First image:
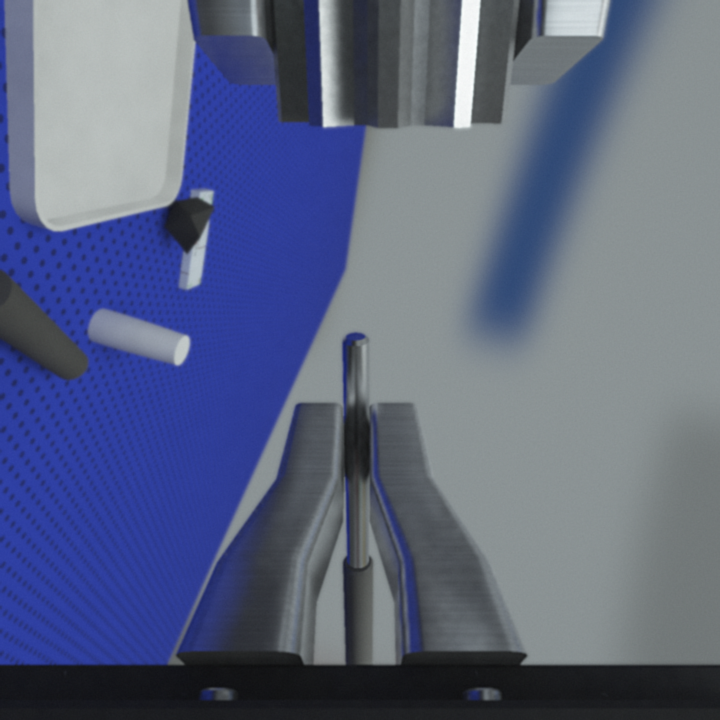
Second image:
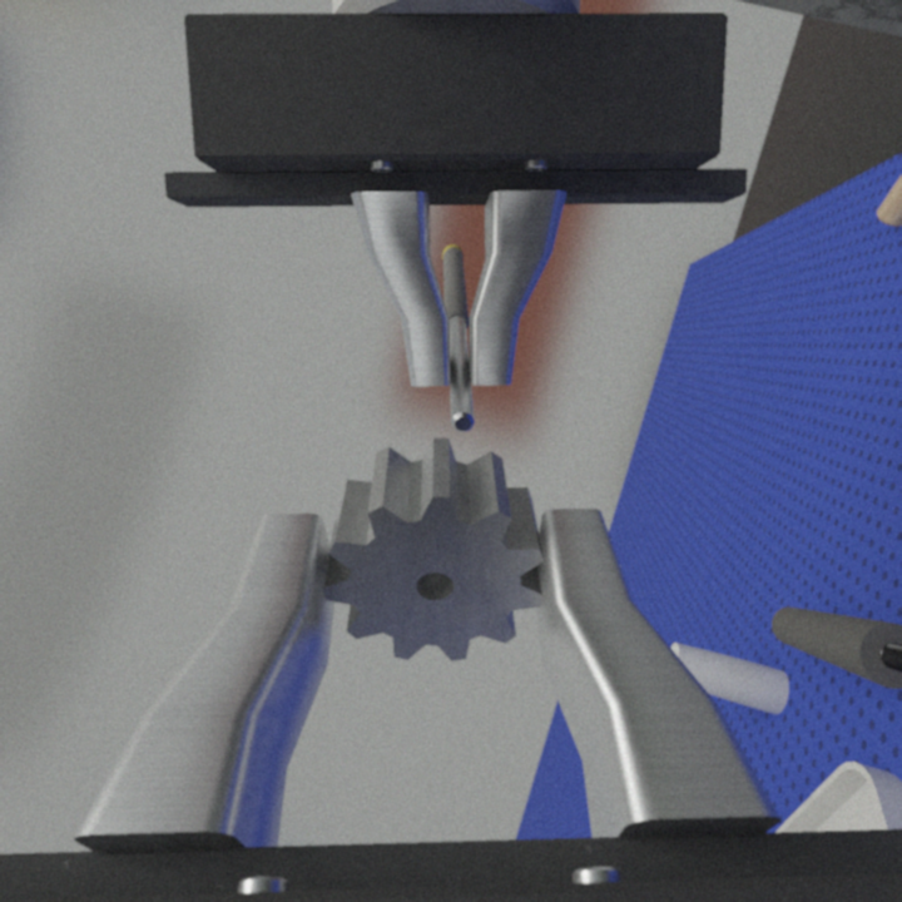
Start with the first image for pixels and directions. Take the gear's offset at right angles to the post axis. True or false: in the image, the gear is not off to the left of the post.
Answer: True
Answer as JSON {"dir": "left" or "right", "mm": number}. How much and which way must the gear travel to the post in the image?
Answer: {"dir": "left", "mm": 5.9}
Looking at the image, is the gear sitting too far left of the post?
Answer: No
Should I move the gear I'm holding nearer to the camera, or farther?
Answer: I should move it farther.
